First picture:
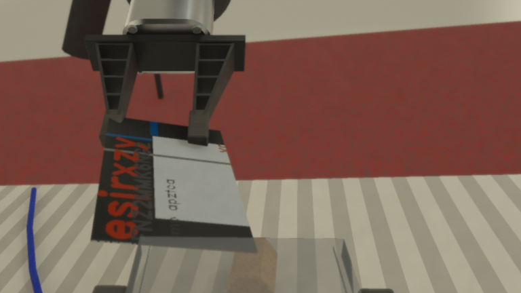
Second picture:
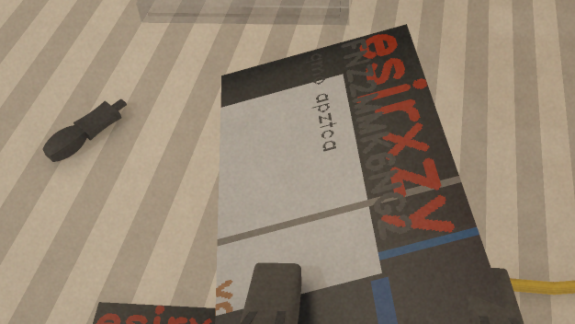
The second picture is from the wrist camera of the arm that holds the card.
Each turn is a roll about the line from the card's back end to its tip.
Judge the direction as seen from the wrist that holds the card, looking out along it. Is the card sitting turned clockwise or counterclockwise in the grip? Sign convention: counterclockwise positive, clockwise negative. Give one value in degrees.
13
